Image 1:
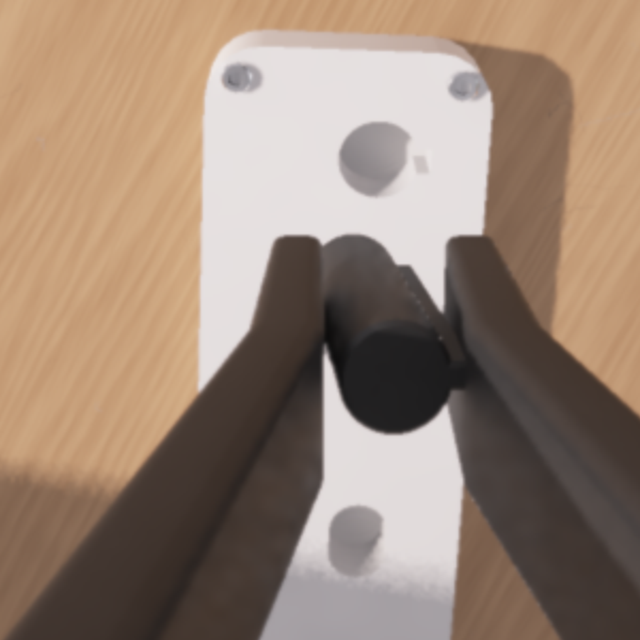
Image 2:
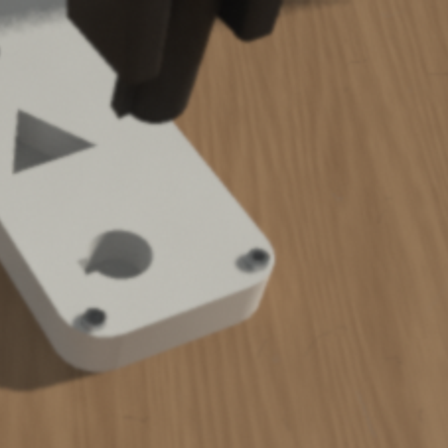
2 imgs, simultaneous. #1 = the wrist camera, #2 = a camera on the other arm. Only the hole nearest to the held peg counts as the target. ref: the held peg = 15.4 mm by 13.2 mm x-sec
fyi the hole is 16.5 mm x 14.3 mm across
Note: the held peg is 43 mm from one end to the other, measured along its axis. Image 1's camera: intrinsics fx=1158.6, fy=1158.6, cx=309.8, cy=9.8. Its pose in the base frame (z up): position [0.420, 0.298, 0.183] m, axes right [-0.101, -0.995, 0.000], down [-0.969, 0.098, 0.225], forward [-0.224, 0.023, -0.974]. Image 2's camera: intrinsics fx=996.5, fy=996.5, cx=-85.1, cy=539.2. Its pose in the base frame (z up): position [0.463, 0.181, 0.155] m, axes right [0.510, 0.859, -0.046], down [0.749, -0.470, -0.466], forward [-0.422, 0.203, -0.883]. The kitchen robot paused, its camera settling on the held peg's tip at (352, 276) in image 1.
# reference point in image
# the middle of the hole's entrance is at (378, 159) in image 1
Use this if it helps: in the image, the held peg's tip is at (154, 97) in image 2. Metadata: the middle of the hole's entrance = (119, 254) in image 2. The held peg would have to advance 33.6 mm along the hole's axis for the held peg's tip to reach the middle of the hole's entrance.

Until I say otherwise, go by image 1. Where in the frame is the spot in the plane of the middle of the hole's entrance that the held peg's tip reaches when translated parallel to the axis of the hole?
(345, 191)
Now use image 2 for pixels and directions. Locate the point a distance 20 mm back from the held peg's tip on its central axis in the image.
(176, 16)
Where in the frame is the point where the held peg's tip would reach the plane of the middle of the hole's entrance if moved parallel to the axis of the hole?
(128, 227)
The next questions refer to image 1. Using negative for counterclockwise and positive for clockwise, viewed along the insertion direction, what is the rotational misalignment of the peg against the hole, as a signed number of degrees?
-2°
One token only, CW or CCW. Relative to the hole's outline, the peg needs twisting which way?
CW
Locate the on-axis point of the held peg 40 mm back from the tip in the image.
(392, 369)
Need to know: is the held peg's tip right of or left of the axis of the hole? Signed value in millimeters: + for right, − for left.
-6
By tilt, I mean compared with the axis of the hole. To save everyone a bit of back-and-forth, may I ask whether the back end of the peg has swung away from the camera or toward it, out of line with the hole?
Toward
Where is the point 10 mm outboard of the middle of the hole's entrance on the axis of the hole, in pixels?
(381, 180)
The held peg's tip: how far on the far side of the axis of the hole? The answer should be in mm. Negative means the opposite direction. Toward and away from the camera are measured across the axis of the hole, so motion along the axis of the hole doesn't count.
5
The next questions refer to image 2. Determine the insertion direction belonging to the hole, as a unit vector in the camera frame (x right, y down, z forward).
[0.05, 0.47, 0.88]
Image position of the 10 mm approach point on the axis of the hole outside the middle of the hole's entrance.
(126, 219)
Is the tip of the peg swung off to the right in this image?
No.
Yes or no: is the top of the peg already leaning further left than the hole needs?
no
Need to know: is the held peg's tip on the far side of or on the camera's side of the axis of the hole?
Far side
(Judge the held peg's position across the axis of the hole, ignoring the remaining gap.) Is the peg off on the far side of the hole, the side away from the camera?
Yes
